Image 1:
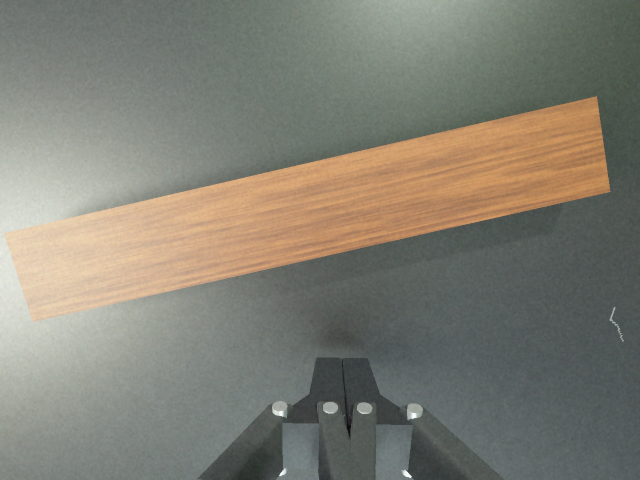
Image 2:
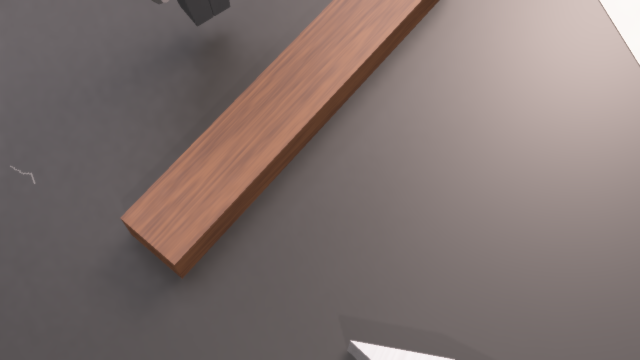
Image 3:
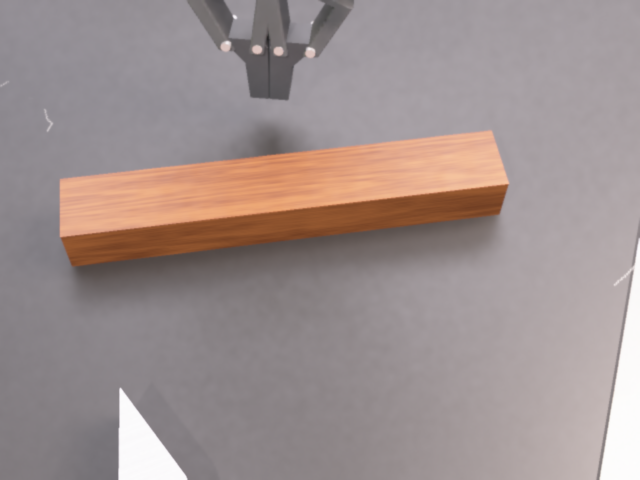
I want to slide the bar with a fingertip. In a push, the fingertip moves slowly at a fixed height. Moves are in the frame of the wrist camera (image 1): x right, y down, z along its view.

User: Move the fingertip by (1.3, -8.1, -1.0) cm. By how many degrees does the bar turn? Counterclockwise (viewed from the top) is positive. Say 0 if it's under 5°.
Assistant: 21
